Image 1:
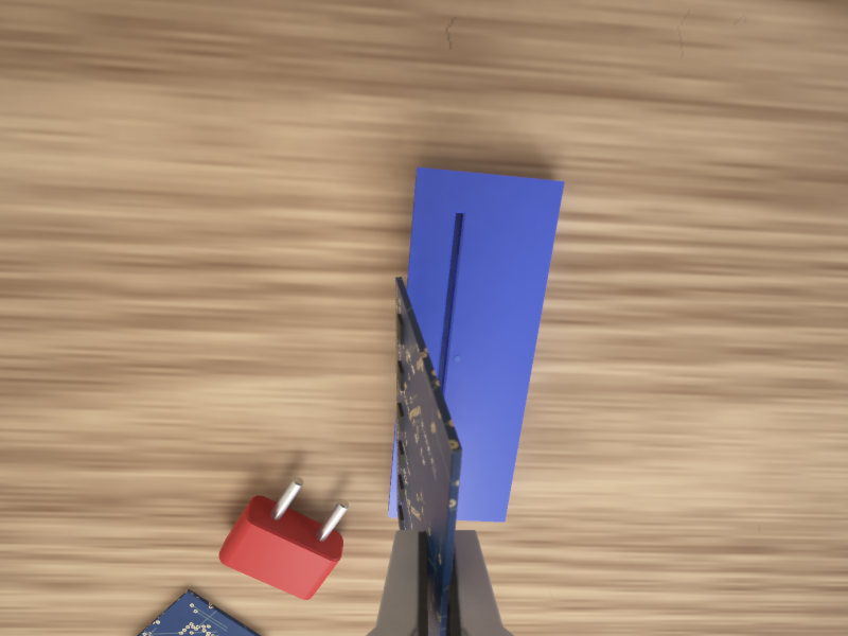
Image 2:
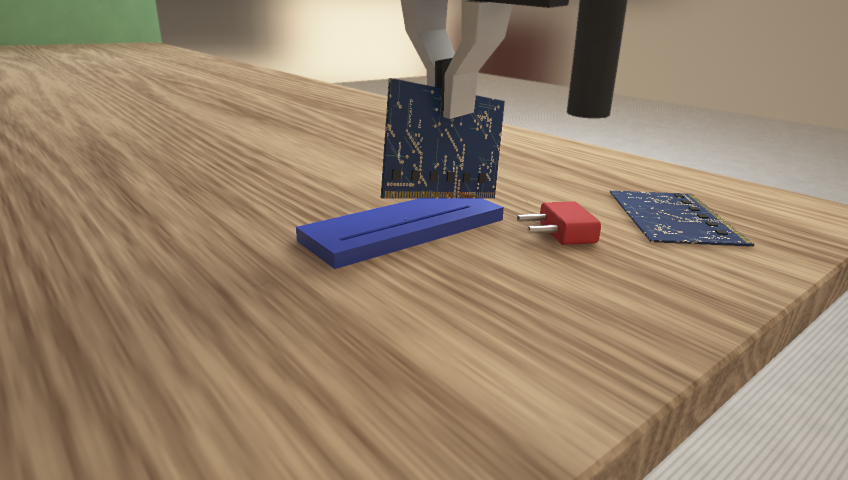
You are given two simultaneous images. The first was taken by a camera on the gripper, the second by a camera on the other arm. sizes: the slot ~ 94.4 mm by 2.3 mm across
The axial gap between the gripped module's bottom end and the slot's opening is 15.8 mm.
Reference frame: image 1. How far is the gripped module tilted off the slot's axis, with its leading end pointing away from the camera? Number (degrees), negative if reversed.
-13

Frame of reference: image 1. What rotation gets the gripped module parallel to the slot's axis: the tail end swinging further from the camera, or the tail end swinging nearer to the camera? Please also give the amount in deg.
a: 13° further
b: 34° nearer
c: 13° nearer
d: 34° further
c

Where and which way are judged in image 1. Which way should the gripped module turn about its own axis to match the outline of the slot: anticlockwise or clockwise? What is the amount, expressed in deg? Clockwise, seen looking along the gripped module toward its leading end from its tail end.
Clockwise, 5°

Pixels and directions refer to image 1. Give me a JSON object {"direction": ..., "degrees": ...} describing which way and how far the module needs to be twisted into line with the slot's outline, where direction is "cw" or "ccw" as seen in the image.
{"direction": "cw", "degrees": 5}

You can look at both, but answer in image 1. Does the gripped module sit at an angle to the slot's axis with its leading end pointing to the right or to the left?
Left

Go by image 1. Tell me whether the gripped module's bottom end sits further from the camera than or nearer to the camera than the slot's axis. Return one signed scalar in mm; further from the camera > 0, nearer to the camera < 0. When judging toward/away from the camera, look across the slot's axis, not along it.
+11.0

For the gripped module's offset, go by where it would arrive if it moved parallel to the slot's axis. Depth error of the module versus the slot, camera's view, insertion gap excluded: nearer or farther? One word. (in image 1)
farther

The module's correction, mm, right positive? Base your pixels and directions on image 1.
16.1 mm

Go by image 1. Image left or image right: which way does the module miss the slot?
Image left

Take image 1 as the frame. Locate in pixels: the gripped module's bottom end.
[398, 415]

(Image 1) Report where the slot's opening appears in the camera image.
[443, 357]

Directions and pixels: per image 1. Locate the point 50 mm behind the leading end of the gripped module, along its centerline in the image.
[432, 570]

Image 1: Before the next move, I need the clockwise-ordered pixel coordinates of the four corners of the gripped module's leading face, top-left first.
[395, 285], [401, 284], [401, 511], [397, 511]

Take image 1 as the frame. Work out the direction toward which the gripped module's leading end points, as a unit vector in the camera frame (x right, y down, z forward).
[-0.19, -0.49, 0.85]

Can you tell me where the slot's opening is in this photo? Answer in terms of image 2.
[409, 221]

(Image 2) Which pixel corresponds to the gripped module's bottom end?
[443, 198]

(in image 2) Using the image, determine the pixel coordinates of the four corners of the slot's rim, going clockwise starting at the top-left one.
[342, 238], [465, 206], [467, 207], [344, 239]

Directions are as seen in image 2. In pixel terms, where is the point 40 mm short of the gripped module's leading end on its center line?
[449, 128]

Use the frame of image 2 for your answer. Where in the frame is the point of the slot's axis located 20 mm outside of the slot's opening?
[410, 189]

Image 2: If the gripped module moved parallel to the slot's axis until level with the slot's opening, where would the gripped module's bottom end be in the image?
[442, 223]

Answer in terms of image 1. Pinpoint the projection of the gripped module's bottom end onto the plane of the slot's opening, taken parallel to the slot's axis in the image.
[399, 392]

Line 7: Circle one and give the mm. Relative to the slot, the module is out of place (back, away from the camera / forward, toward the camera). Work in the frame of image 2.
Forward, toward the camera, 2.2 mm
